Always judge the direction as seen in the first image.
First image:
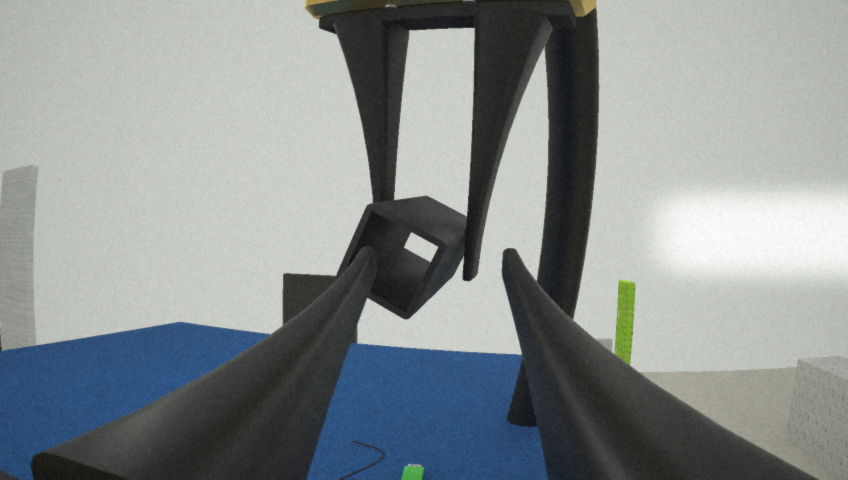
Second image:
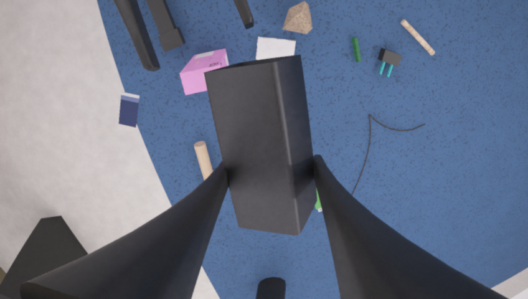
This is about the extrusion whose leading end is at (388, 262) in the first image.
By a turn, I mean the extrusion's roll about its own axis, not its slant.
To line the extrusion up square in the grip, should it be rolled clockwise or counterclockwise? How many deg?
22 degrees counterclockwise
